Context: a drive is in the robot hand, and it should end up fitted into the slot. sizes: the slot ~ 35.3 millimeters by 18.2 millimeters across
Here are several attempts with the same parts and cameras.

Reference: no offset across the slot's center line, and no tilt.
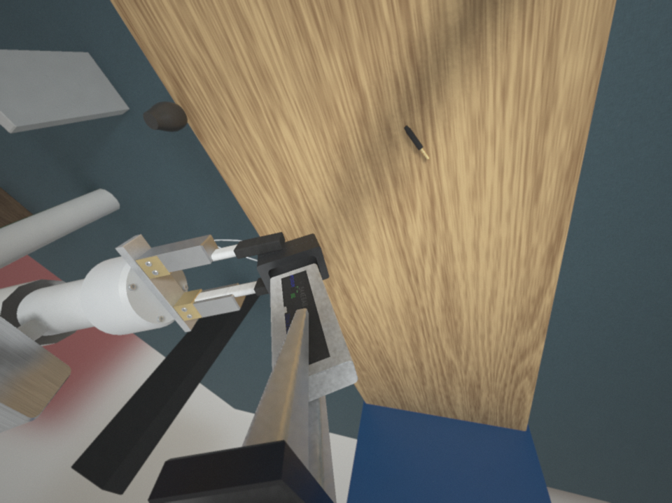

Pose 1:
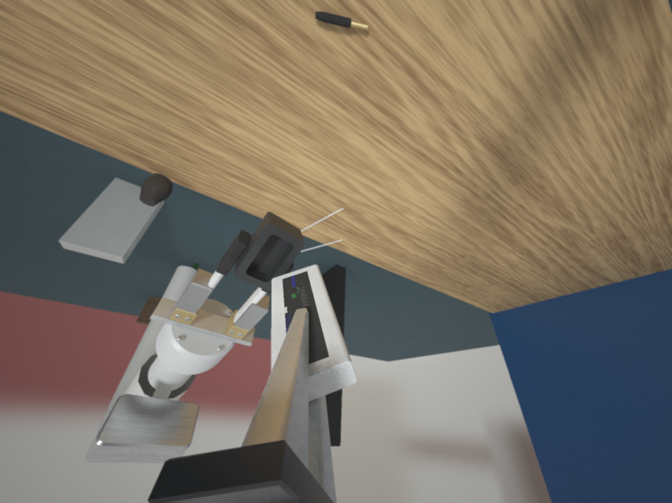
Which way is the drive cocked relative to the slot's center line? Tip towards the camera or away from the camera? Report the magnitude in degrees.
1° away
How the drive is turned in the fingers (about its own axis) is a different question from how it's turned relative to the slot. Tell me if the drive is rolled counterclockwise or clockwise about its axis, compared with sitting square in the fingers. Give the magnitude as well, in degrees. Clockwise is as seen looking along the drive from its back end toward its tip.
0°
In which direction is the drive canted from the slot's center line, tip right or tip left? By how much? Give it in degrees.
1° right
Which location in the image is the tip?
(297, 280)
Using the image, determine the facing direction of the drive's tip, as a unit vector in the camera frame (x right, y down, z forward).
[-0.24, -0.44, 0.86]

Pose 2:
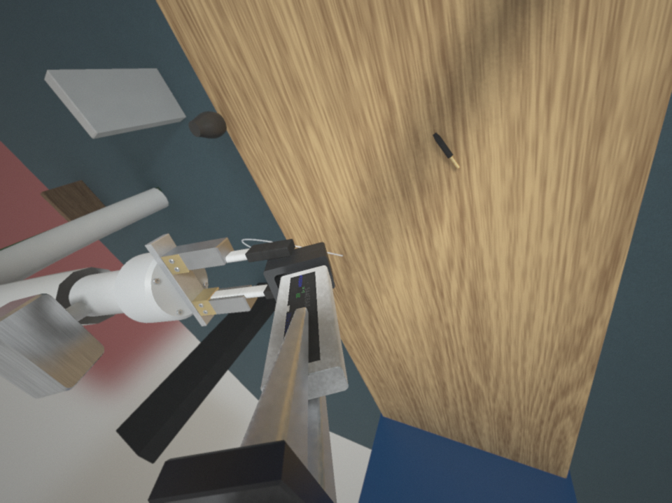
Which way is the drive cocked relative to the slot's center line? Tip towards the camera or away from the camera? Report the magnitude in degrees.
0°
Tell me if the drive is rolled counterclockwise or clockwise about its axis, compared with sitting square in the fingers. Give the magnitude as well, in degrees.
1° counterclockwise
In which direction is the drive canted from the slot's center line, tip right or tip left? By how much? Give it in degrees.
0°
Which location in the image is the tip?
(306, 279)
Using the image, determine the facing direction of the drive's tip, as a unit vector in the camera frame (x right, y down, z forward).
[-0.11, -0.45, 0.88]

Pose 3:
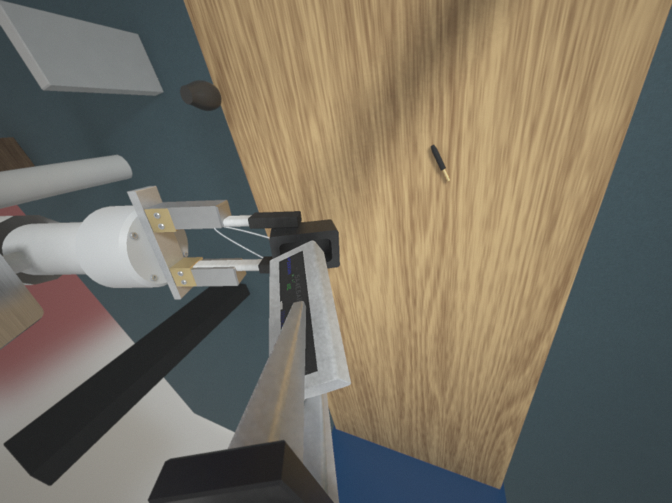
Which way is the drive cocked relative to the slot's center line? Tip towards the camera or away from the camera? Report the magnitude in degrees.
21° towards
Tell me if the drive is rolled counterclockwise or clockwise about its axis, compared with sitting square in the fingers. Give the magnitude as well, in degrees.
15° counterclockwise
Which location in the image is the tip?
(297, 257)
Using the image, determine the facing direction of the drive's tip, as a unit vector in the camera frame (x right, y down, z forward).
[-0.19, -0.72, 0.67]

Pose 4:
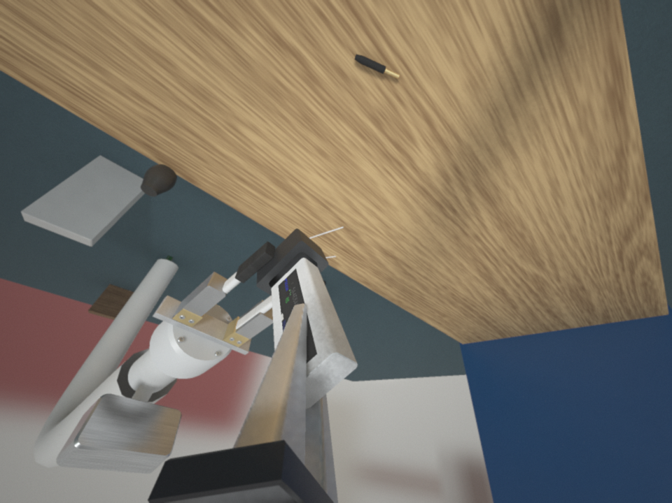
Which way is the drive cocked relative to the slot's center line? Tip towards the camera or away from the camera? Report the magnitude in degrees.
0°
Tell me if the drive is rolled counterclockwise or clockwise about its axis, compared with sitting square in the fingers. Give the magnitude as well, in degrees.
29° counterclockwise
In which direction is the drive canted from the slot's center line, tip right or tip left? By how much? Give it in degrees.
0°
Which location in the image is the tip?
(295, 279)
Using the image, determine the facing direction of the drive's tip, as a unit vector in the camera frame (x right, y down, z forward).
[-0.27, -0.44, 0.85]

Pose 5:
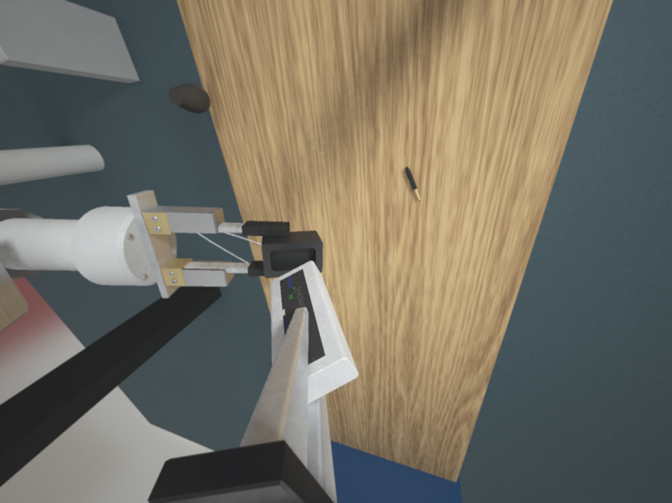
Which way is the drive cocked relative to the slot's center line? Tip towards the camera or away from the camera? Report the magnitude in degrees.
2° towards
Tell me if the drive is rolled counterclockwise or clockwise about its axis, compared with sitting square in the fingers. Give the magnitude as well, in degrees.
11° counterclockwise
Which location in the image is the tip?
(296, 279)
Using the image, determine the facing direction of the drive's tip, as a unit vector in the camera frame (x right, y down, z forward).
[-0.26, -0.45, 0.85]

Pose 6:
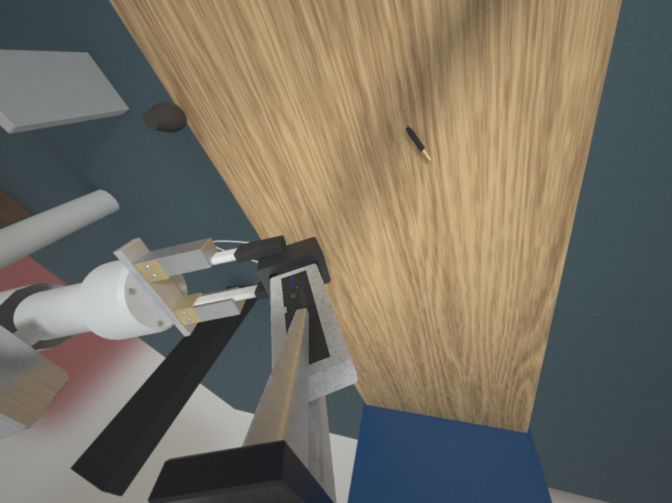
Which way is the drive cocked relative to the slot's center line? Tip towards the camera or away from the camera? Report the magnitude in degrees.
0°
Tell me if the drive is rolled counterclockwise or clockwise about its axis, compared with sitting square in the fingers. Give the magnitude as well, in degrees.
0°
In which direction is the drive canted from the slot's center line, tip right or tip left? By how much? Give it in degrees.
0°
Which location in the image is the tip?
(296, 279)
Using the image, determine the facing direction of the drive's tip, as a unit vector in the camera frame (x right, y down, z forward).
[-0.26, -0.45, 0.85]

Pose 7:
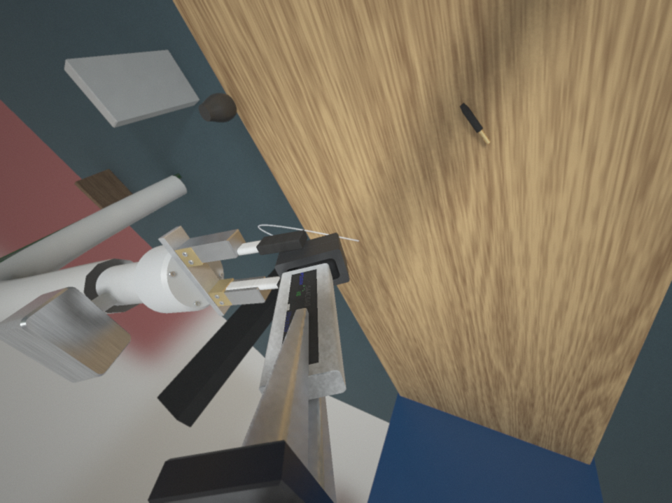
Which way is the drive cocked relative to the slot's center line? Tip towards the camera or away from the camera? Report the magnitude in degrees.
2° away
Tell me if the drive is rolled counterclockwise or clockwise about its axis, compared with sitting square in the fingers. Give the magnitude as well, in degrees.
0°
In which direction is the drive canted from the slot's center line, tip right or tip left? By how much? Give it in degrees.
2° left
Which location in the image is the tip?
(307, 276)
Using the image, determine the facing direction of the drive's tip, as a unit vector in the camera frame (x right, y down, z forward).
[-0.09, -0.49, 0.87]
